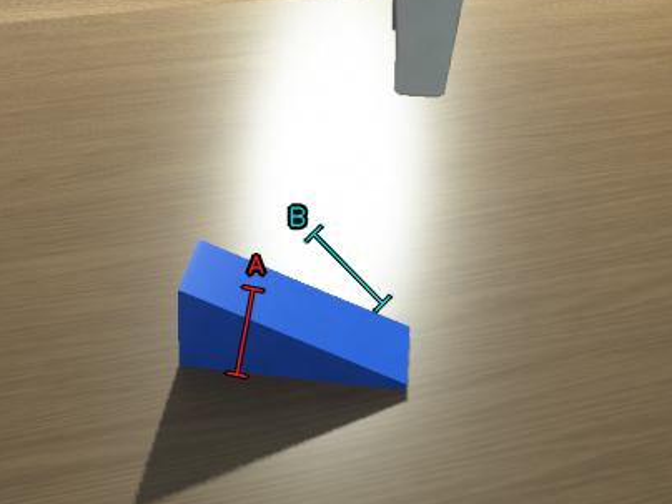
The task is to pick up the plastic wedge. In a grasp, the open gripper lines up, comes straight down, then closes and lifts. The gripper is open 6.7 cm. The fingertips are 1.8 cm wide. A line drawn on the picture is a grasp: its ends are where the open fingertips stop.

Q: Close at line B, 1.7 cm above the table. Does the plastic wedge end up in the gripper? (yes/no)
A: no
